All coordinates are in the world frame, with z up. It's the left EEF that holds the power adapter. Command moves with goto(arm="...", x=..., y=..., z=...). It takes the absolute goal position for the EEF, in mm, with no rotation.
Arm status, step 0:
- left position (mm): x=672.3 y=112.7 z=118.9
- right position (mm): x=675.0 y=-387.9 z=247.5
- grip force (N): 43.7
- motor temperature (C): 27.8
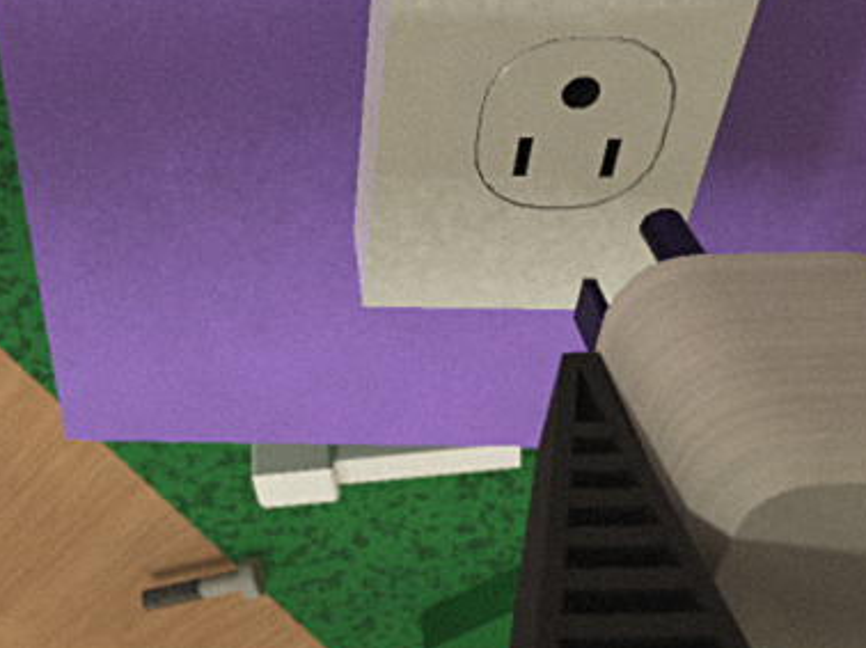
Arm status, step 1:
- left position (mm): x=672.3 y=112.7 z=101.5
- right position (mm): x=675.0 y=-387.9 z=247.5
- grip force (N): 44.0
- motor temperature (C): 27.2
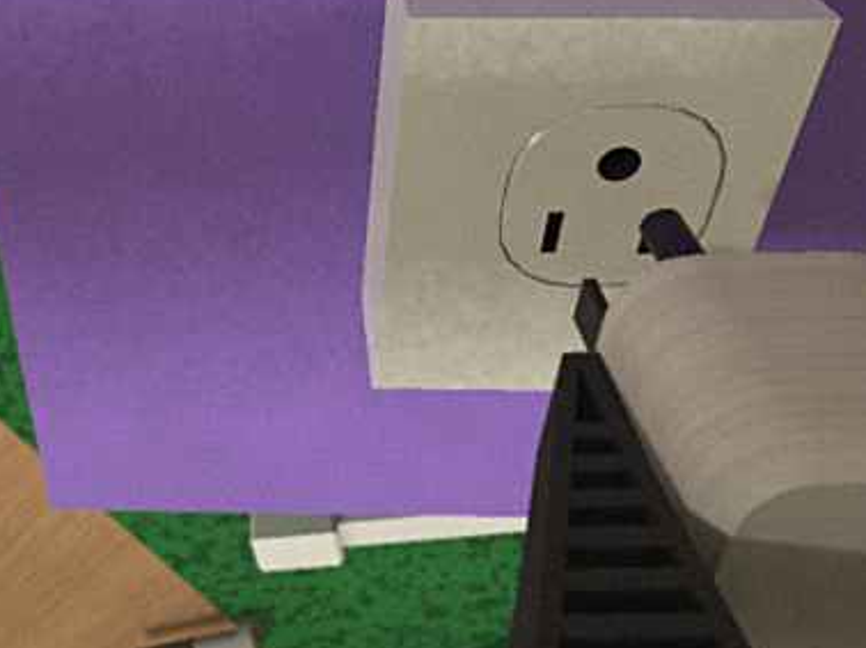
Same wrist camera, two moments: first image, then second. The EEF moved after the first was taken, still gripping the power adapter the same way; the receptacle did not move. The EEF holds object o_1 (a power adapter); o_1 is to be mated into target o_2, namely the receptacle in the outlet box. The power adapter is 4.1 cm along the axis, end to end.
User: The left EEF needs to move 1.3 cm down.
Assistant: goto(arm="left", x=672.3, y=112.7, z=88.5)

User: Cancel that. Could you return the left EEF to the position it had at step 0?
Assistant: goto(arm="left", x=672.3, y=112.7, z=118.9)

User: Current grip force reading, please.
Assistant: 44.0 N
